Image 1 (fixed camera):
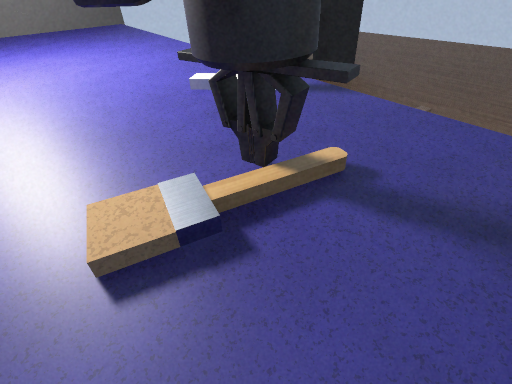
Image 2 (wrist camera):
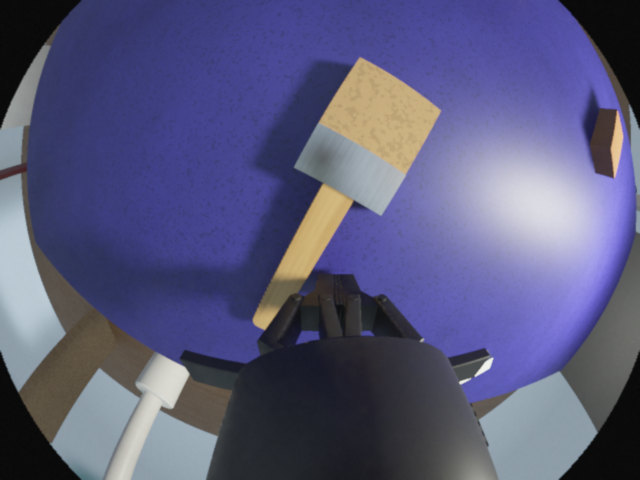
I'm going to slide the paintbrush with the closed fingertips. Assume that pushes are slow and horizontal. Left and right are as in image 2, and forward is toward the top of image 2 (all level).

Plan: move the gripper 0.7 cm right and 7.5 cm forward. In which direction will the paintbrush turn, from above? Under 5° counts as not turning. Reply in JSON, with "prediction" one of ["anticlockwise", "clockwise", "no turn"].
{"prediction": "no turn"}

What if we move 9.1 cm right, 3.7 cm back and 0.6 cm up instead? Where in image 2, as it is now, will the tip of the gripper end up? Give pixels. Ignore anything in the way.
(445, 322)

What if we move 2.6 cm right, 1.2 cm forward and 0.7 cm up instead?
(379, 275)
